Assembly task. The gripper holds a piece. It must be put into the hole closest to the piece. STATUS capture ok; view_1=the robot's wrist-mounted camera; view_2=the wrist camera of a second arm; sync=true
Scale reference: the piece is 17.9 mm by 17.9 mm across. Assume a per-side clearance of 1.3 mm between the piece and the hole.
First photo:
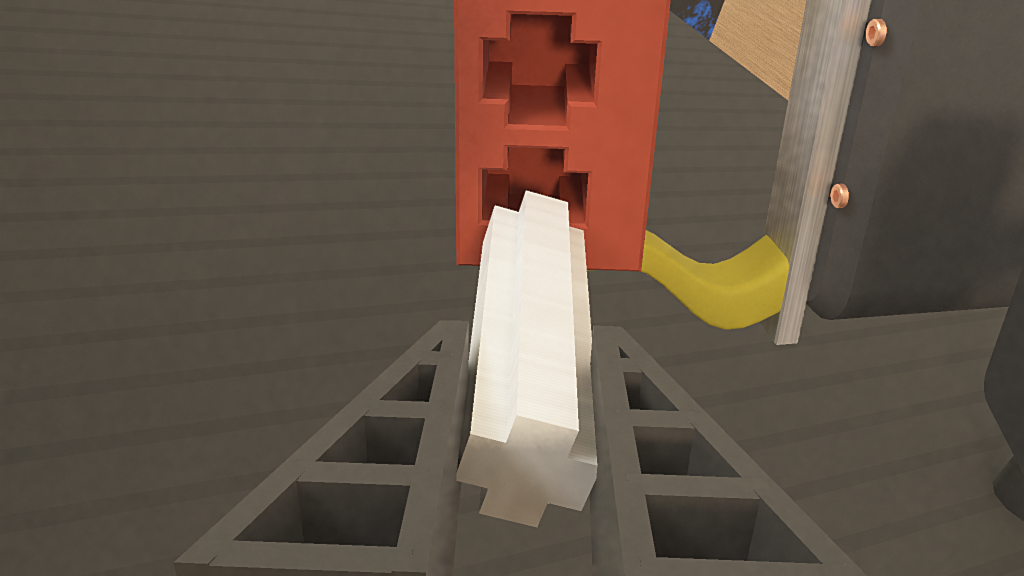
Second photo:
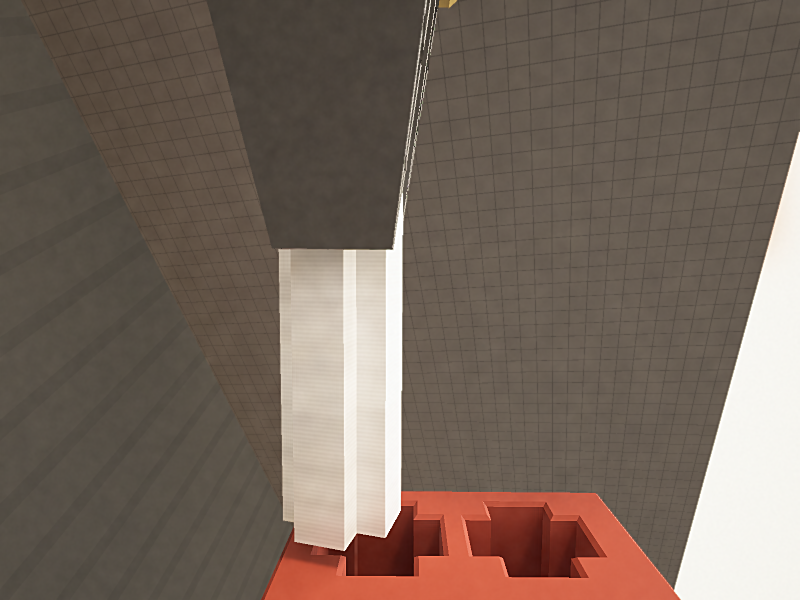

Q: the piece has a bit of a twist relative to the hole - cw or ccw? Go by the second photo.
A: cw
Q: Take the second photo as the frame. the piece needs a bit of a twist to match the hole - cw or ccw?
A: ccw
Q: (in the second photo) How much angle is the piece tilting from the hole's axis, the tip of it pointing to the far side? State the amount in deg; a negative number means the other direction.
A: 0
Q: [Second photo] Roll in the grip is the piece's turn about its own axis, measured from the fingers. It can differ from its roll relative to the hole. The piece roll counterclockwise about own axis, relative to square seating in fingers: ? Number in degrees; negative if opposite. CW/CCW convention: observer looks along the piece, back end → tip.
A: -15
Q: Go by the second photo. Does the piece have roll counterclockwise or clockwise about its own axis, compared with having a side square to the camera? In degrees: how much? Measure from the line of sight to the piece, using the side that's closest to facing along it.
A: clockwise, 24°
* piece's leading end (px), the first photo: (533, 236)
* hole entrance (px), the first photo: (534, 198)
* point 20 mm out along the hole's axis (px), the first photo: (533, 247)
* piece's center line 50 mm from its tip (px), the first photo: (529, 391)
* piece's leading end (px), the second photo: (343, 515)
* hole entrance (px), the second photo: (382, 532)
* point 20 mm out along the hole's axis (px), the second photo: (382, 419)
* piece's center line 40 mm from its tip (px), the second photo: (341, 280)
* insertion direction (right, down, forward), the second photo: [-0.01, 1.00, 0.09]
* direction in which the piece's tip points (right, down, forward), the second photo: [-0.01, 1.00, 0.09]
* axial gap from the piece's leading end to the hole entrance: 3 mm
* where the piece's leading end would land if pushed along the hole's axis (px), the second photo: (343, 532)
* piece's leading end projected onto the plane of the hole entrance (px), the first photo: (533, 229)
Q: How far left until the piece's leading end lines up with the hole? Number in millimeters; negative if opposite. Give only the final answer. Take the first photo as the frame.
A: 0
